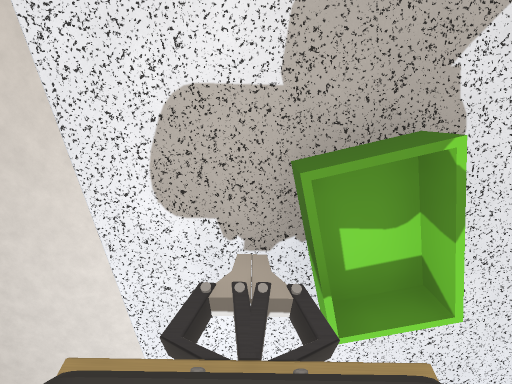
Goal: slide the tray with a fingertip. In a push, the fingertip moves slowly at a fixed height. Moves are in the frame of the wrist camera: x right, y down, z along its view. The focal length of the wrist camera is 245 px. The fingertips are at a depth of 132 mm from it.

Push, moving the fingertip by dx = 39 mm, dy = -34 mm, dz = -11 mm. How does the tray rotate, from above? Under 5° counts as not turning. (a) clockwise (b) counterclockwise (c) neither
a
